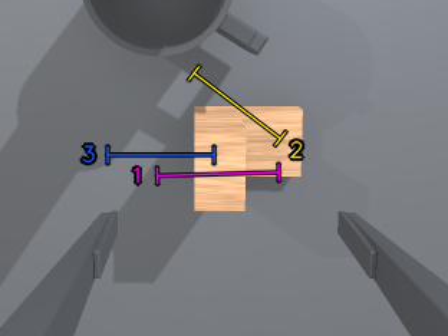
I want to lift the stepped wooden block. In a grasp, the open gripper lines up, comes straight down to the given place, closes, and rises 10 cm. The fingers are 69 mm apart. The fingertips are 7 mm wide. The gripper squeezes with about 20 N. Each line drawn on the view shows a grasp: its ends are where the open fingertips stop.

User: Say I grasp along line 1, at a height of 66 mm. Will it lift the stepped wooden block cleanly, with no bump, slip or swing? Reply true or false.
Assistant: true
